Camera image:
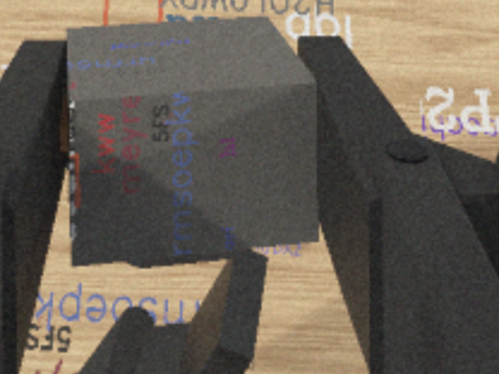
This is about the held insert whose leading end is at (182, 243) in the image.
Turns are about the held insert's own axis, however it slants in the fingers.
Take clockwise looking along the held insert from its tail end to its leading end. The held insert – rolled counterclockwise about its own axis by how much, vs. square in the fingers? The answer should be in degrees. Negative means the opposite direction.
+8

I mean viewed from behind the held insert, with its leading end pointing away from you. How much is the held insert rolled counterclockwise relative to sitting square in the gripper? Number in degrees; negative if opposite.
+8

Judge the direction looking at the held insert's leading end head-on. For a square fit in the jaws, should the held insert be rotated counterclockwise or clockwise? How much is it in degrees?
Counterclockwise, 8°

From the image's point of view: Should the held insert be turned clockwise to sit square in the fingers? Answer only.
Yes

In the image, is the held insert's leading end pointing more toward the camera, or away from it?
Away
